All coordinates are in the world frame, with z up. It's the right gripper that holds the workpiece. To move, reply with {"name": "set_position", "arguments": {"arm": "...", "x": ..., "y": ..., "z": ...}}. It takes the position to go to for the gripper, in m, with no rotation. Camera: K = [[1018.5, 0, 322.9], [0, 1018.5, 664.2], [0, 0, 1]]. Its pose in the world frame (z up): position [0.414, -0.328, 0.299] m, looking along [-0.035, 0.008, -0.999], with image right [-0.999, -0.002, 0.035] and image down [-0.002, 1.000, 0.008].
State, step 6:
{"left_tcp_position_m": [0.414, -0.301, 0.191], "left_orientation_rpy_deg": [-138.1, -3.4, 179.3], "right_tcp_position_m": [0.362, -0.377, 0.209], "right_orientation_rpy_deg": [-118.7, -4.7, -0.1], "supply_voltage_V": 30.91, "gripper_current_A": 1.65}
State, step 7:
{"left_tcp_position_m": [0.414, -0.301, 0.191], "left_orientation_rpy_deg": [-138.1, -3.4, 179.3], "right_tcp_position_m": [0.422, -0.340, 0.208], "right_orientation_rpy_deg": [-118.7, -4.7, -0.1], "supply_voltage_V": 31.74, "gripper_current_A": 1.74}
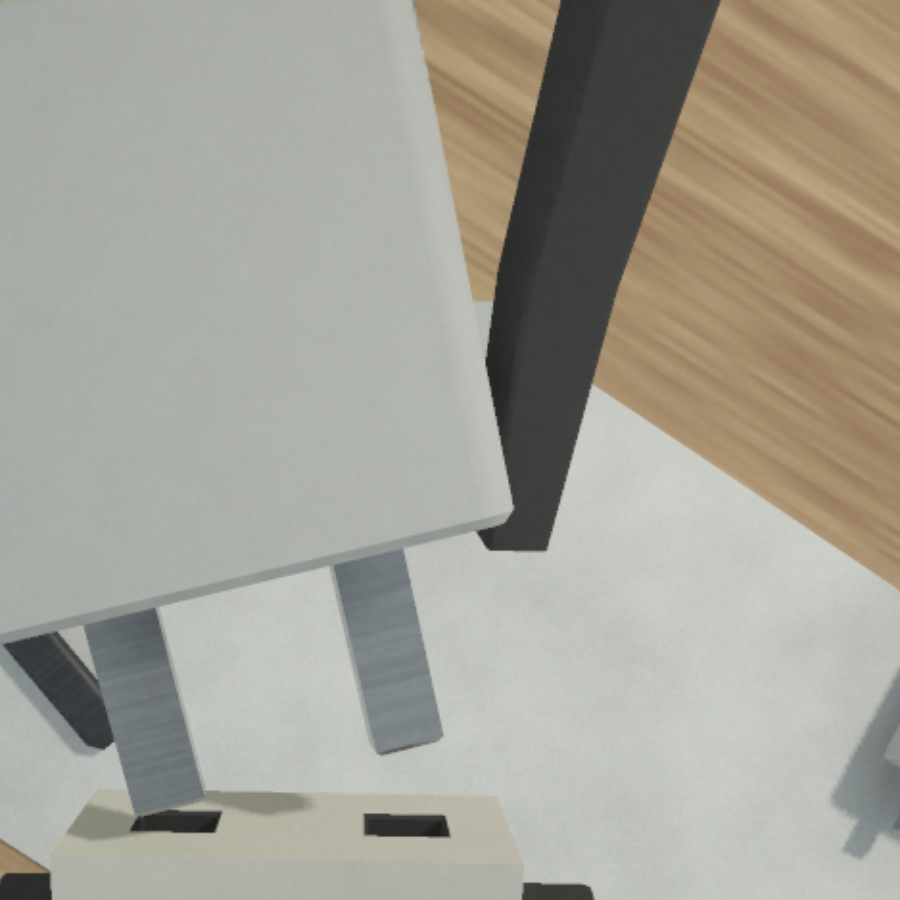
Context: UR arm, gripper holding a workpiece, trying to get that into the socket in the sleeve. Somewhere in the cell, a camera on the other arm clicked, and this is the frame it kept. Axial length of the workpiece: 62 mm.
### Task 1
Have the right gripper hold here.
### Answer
{"name": "set_position", "arguments": {"arm": "right", "x": 0.422, "y": -0.340, "z": 0.208}}
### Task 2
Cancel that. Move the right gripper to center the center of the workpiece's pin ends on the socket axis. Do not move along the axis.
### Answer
{"name": "set_position", "arguments": {"arm": "right", "x": 0.422, "y": -0.341, "z": 0.204}}
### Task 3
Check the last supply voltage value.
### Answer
31.74 V
